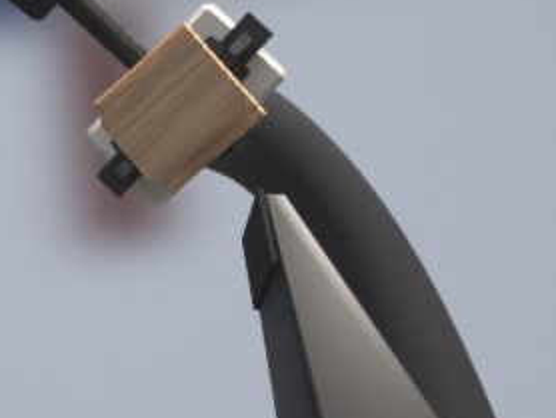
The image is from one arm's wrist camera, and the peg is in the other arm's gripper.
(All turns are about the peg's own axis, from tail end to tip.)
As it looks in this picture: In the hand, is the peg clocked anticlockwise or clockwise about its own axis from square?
clockwise
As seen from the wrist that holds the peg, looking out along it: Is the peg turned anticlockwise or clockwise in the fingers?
anticlockwise
